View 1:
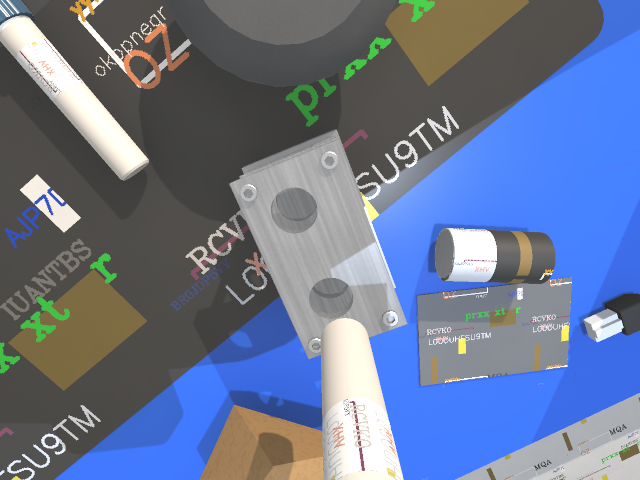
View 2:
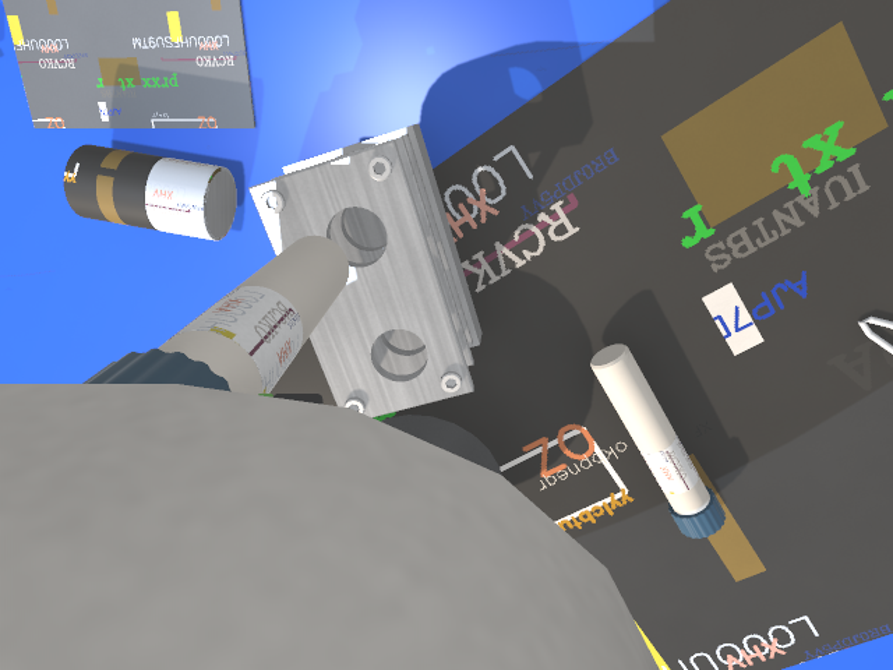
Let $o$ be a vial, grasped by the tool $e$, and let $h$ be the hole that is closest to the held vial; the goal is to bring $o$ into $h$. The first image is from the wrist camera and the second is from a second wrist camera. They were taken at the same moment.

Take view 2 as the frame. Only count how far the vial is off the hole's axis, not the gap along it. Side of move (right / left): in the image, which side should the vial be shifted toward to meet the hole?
Right
